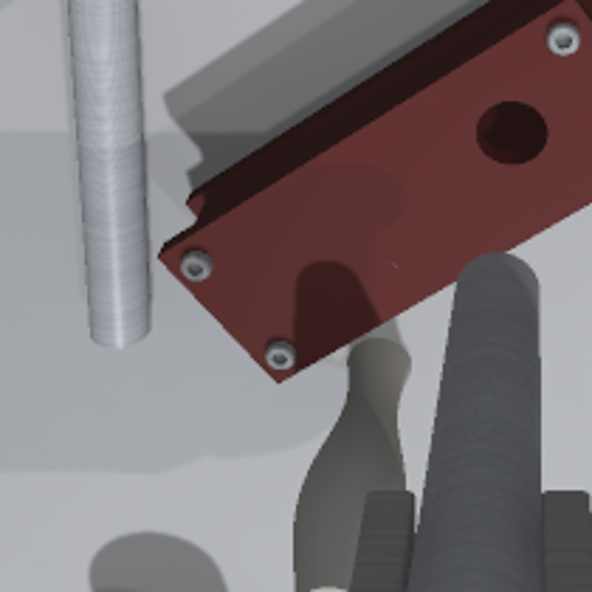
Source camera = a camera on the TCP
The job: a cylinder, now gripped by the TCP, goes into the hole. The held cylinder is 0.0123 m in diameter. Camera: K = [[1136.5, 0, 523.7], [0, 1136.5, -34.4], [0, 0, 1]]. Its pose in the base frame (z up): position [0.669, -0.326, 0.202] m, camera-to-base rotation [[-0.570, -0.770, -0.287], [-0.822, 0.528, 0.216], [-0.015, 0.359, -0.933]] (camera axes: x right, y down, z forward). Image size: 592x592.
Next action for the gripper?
Swing the cylinder's rear end 11° further from the camera, pivoting on its leading end. Move the cylinder 0.9 mm to the right and 1.7 mm nearer to the camera. Then guide it straight in.
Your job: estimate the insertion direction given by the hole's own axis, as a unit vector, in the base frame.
[0.00, 0.00, -1.00]
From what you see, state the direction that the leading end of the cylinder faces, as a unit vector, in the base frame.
[-0.16, 0.12, -0.98]
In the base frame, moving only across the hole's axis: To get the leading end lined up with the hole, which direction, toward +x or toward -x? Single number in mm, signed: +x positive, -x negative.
+0.8
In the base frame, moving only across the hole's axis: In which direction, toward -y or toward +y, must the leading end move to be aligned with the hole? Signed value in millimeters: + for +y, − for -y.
-1.7
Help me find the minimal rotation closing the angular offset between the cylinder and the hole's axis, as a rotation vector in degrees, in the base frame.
[-7, -9, 0]
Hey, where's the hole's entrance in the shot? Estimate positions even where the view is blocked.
(511, 133)
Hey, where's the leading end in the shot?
(497, 292)
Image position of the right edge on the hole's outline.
(548, 135)
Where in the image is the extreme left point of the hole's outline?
(475, 131)
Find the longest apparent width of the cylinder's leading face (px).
85 px
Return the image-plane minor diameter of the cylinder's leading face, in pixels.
79 px
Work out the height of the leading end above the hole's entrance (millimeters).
43.1 mm
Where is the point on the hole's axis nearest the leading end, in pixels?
(504, 283)
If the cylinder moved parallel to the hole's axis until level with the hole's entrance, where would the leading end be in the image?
(506, 141)
